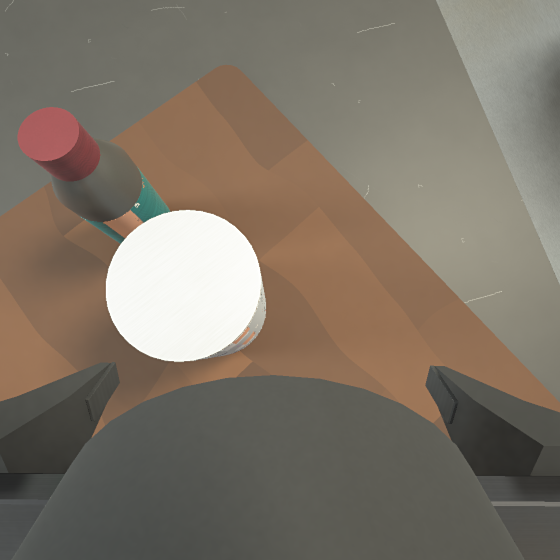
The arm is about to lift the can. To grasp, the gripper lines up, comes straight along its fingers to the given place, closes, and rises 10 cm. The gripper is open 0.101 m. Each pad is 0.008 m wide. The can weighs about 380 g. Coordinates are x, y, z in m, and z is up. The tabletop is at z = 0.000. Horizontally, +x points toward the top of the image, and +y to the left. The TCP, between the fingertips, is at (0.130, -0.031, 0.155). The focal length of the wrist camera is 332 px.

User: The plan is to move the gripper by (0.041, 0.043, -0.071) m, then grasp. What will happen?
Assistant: It's held firmly, and lifts cleanly.

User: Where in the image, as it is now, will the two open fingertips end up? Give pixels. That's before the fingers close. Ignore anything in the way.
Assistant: (106, 286) and (288, 288)
